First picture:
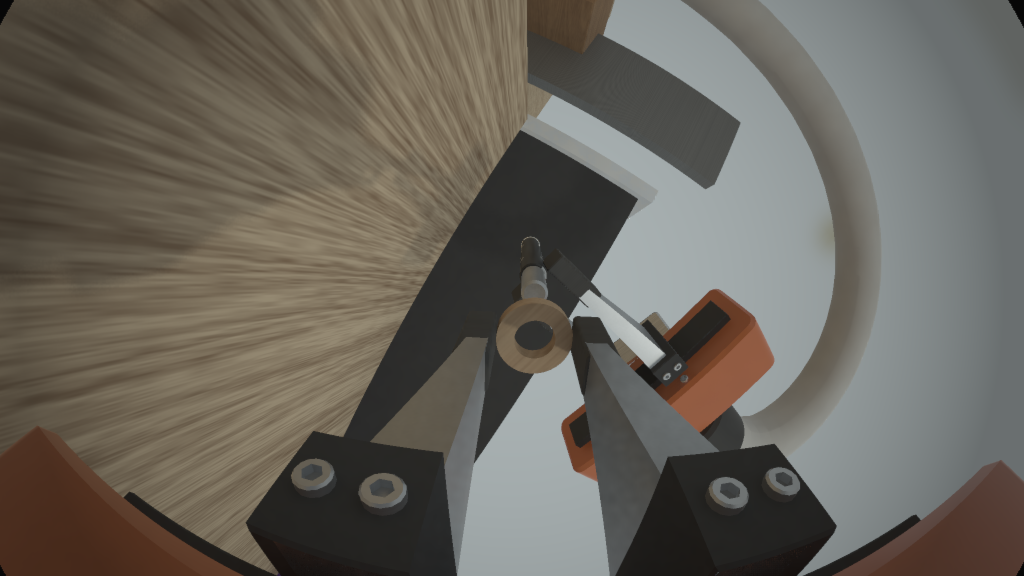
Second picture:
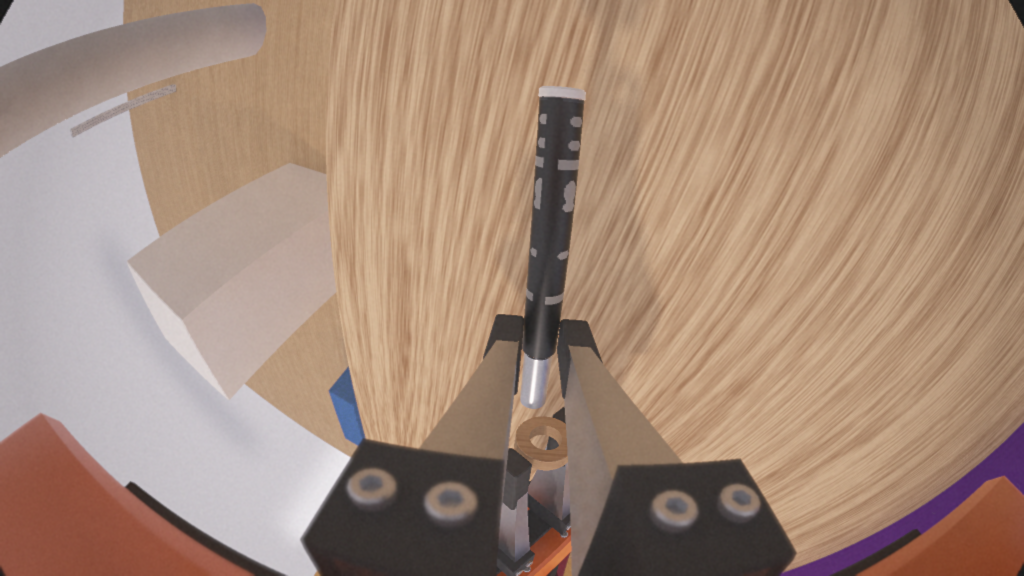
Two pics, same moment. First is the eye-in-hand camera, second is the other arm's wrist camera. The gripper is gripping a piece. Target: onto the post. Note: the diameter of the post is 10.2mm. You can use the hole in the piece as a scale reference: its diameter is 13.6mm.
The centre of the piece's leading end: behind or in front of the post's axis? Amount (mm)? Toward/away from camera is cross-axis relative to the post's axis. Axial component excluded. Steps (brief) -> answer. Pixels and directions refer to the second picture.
The second picture: leading end at (545,437), post at (532,401)
The first picture: leading end at (533,332), post at (534,293)
Let g be the gap along the axis, d the offset away from the second picture's camera, and s the offset to the right in the second picture
s ≈ 7.6 mm
In the second picture it looks 14.6 mm out along the axis: 0.7 g - 0.72 d + 0.03 s = 14.6
In the first picture it looks -1.4 mm across the axis (right is positive): -0.72 d - 0.7 s = -1.4
Solving: g = 14.9 mm, d = -5.4 mm
So: in front, 5.4 mm
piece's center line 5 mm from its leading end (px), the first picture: (534,338)
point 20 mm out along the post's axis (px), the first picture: (536,311)
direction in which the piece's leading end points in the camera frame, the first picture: [-0.01, -0.30, 0.95]
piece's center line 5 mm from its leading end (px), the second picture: (544,444)
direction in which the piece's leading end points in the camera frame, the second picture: [0.08, -0.89, -0.46]
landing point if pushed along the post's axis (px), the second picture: (550,413)
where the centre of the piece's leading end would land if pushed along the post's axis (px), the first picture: (532,316)
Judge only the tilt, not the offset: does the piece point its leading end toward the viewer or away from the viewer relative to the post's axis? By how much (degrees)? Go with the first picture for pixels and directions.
0°
